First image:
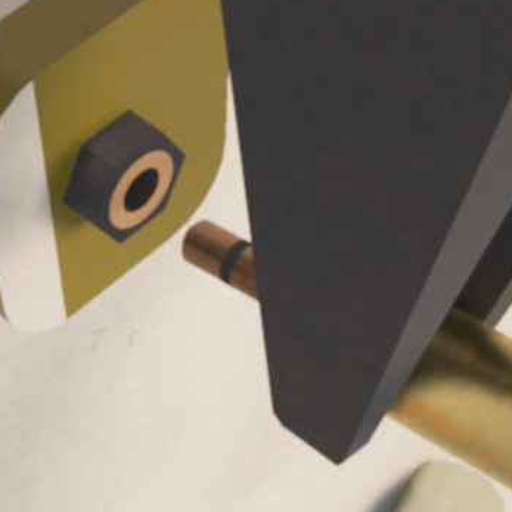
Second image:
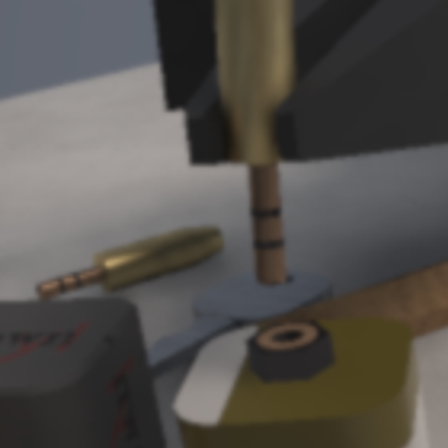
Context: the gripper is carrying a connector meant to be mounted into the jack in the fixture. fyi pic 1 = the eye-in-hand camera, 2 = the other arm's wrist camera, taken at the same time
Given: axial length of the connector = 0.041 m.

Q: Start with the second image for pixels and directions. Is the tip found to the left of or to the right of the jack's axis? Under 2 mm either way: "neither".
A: neither
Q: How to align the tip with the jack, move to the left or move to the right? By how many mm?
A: Right, 0.8 mm
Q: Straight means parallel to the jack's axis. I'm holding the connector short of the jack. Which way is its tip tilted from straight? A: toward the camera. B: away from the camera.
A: A
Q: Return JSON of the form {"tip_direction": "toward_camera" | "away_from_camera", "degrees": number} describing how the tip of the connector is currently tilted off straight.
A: {"tip_direction": "toward_camera", "degrees": 6}
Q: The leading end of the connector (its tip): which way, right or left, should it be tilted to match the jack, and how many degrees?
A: Right, 5°
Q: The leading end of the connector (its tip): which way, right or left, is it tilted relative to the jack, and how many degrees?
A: Left, 5°
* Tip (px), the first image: x=192, y=237
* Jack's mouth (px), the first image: x=140, y=190
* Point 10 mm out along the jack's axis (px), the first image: x=234, y=258
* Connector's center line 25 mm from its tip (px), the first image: x=481, y=397
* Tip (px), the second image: x=271, y=283
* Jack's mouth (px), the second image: x=287, y=336
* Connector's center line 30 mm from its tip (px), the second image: x=254, y=12
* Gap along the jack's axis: 6.4 mm
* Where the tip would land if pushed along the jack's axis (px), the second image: x=280, y=336
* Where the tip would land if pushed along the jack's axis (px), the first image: x=132, y=194
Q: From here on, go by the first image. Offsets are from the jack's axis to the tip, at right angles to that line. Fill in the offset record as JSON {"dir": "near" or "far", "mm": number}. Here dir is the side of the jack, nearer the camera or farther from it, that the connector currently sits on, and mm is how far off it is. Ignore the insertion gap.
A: {"dir": "near", "mm": 0.7}
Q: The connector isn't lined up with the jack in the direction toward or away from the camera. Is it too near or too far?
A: Too near
